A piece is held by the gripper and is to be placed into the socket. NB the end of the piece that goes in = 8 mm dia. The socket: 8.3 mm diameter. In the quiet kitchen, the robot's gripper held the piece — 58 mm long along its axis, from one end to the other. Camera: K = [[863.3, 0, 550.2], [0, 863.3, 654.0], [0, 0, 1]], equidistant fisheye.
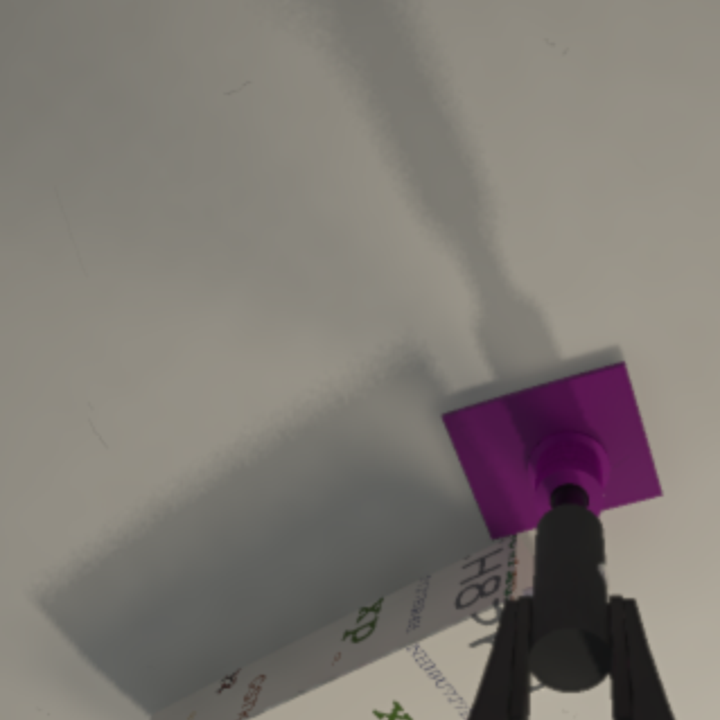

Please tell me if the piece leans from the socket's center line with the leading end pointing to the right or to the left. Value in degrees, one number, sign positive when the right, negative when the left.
0
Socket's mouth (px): (569, 500)
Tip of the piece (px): (569, 500)
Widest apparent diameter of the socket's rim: 36 px
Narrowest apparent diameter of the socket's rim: 31 px
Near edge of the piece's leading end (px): (569, 485)
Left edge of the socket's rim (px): (551, 501)
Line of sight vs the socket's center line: 29°
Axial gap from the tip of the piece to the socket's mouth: 0.2 mm
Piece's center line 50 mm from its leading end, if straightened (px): (571, 634)
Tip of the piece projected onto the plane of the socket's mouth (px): (569, 500)
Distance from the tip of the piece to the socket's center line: 0.1 mm
